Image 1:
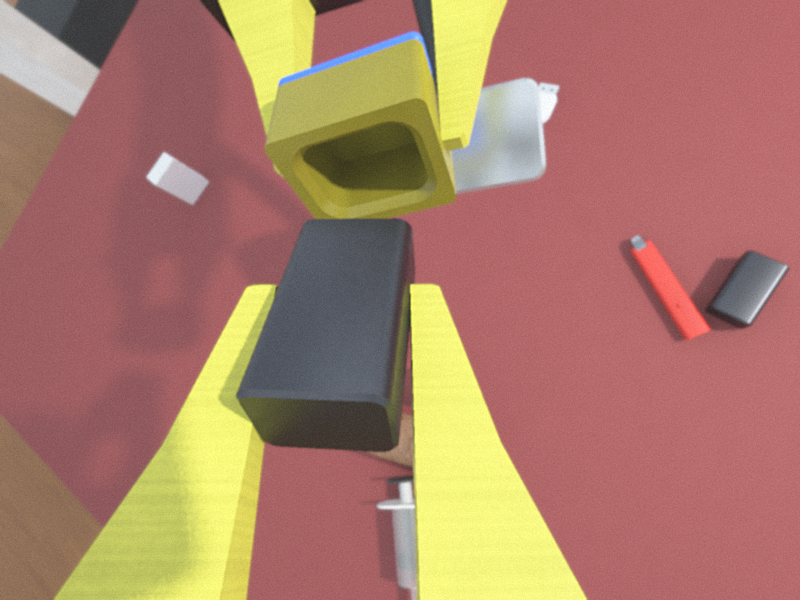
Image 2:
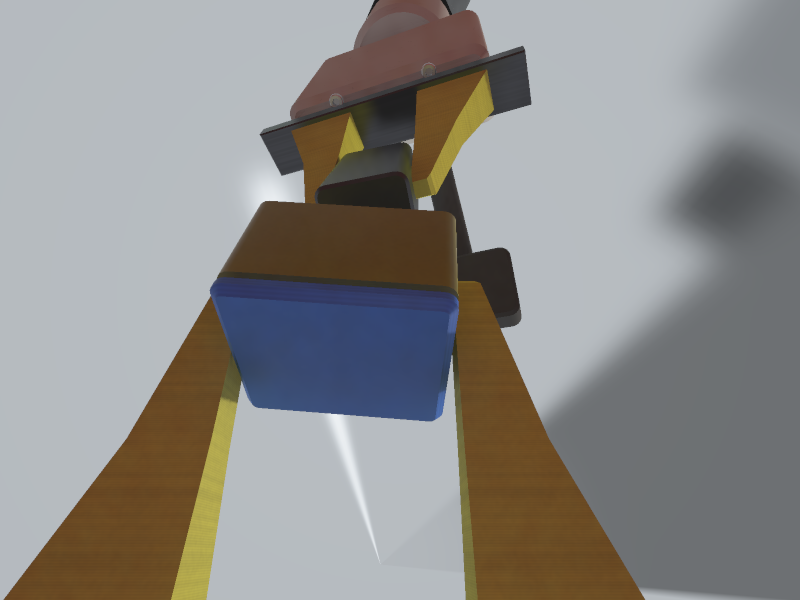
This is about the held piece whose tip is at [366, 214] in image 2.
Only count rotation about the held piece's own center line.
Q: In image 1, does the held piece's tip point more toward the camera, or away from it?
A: Away
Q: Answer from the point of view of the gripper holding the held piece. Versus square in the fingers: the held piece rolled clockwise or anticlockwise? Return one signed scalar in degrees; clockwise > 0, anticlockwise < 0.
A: -4.8
